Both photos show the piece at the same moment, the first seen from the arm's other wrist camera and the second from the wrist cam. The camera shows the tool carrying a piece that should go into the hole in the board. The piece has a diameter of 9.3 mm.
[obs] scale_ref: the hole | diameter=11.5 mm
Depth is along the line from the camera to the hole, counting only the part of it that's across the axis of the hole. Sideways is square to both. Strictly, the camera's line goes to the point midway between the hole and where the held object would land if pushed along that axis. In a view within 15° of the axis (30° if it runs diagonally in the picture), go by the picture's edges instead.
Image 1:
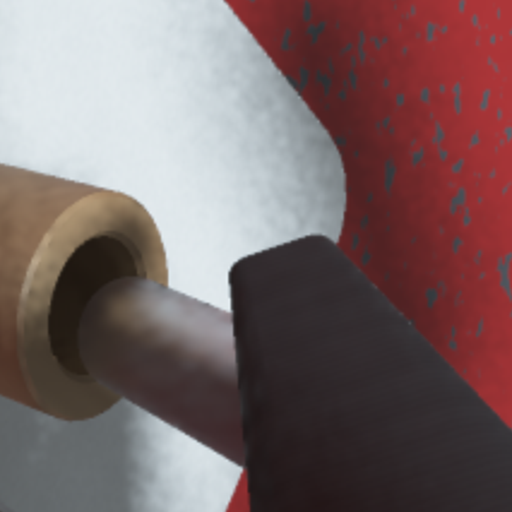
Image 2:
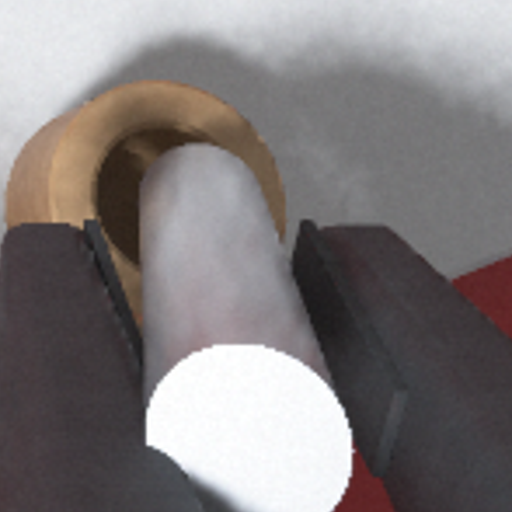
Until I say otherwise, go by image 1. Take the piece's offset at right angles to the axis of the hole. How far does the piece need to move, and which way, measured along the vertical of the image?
1.3 mm toward the top

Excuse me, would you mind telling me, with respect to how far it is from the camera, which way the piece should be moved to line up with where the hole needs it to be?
Nearer the camera

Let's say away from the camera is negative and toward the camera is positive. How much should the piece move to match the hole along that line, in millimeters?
+0.8 mm

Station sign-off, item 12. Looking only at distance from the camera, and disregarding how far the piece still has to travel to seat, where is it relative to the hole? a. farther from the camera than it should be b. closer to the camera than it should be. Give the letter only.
a

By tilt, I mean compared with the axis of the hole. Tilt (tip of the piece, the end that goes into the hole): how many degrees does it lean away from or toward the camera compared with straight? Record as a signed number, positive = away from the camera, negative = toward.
24°

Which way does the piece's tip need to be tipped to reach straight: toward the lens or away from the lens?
Toward the lens, by 24°.

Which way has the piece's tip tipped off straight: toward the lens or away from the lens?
Away from the lens, by 24°.
